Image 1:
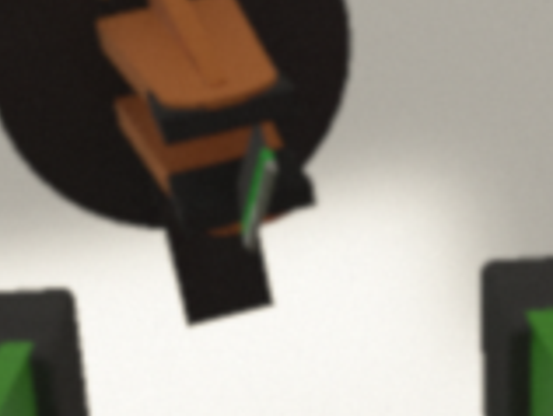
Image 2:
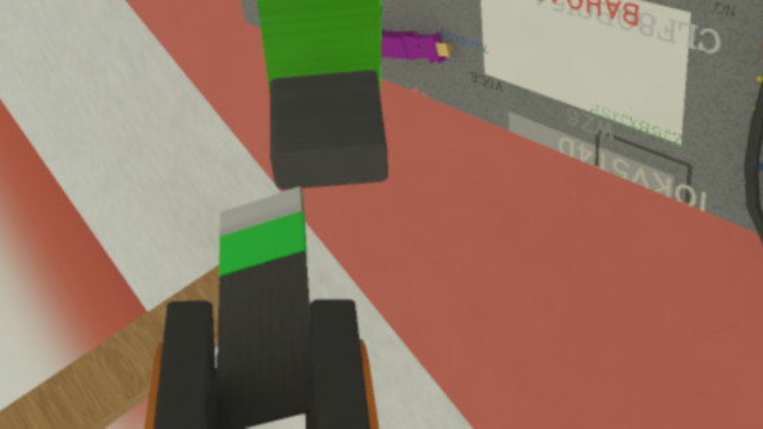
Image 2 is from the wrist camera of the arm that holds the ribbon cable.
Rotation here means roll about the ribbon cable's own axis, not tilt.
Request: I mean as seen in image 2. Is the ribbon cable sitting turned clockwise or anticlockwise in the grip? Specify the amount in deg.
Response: Anticlockwise, 25°
